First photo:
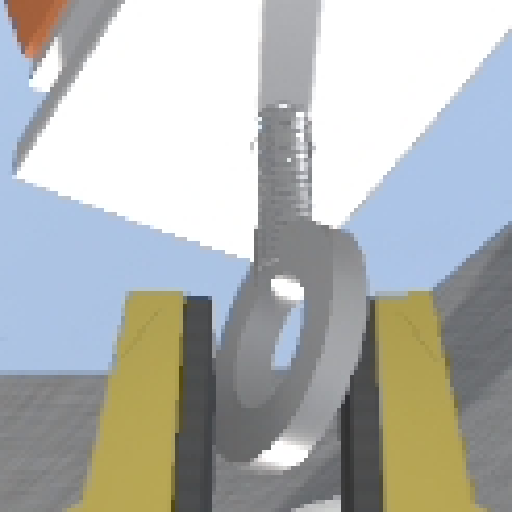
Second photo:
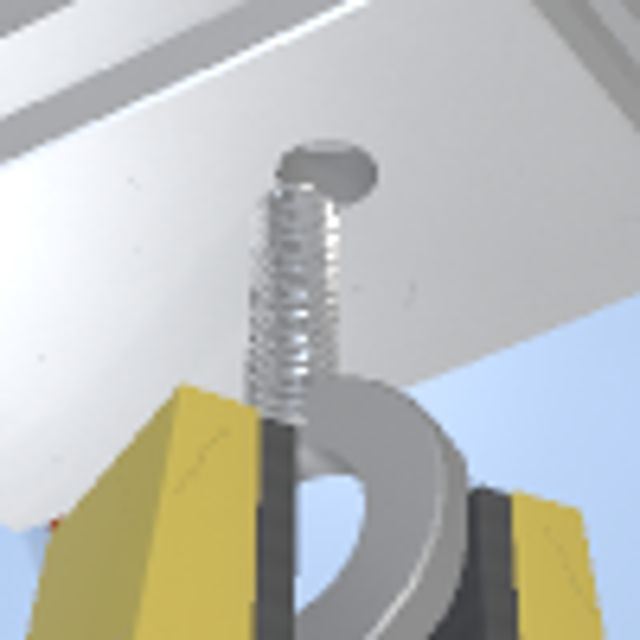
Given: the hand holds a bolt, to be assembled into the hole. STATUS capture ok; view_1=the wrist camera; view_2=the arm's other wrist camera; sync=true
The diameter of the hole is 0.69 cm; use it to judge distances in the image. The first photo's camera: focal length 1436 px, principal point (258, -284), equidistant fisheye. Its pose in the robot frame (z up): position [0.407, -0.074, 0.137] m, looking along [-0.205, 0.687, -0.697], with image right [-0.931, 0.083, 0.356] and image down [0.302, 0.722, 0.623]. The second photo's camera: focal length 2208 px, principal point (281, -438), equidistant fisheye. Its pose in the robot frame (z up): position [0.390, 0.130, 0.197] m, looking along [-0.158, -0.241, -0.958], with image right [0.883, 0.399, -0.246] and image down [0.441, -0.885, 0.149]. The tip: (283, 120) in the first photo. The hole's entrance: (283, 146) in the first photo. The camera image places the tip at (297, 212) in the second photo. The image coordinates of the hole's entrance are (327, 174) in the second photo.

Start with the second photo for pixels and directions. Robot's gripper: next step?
Shift the bolt 2 mm right and 4 mm toward the camera. Then slide it straight in.
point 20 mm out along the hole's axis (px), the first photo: (282, 295)
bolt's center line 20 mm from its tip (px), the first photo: (284, 271)
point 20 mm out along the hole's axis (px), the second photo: (327, 403)
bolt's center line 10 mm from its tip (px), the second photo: (294, 320)
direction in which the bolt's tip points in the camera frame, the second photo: [0.02, -0.49, 0.87]
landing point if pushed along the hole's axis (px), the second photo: (297, 210)
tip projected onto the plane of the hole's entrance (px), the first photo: (283, 119)
